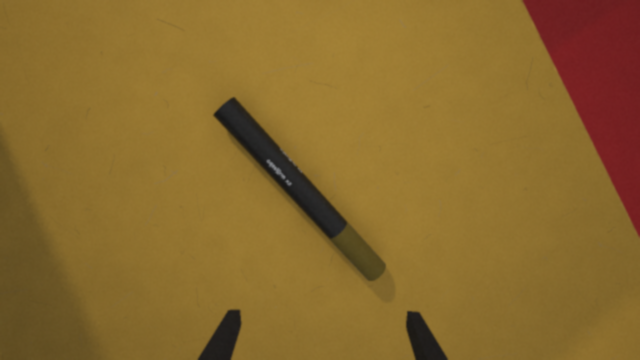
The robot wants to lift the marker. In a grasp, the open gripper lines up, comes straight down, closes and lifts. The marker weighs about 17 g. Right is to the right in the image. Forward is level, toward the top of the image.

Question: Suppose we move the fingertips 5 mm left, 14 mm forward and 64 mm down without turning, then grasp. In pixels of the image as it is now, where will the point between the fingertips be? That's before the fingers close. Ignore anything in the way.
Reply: [316, 223]

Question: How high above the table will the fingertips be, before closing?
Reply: 13 mm

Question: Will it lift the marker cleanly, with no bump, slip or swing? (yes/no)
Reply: no

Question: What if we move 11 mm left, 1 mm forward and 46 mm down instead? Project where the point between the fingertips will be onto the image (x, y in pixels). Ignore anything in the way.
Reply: [304, 257]

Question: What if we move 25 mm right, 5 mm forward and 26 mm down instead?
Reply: [372, 272]

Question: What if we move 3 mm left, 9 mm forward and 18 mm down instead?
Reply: [316, 275]
